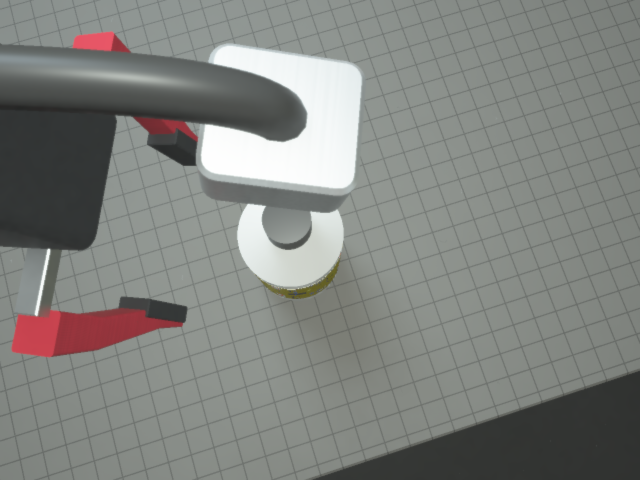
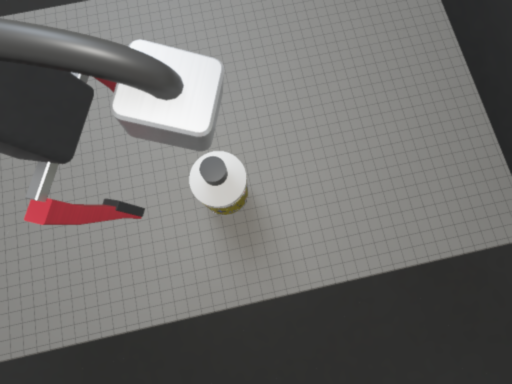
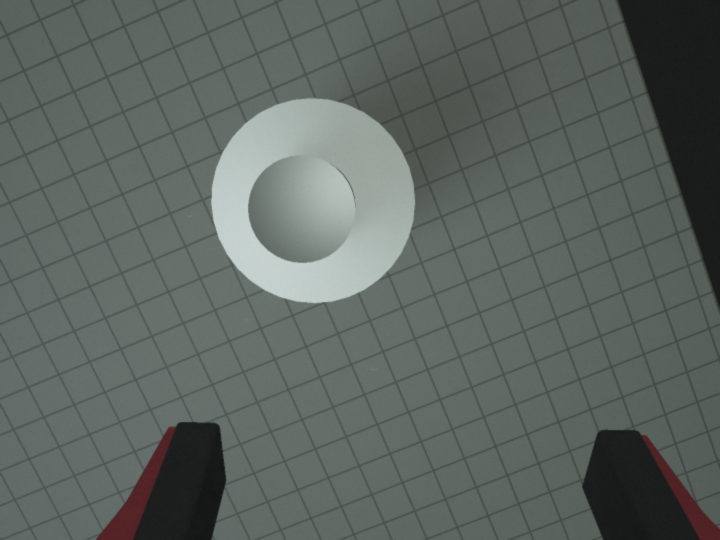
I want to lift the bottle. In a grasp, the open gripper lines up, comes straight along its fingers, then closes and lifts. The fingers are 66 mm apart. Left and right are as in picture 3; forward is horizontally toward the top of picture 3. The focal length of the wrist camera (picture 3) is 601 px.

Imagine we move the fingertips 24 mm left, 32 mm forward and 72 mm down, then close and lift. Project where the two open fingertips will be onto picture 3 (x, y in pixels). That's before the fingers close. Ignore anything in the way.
[193, 237] and [419, 241]

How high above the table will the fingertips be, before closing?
123 mm

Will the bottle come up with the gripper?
Yes.

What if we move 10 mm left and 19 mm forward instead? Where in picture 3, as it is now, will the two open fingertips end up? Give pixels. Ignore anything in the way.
[161, 348] and [537, 356]

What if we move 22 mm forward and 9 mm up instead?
[207, 350] and [617, 357]

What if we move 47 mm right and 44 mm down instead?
[449, 373] and [708, 378]
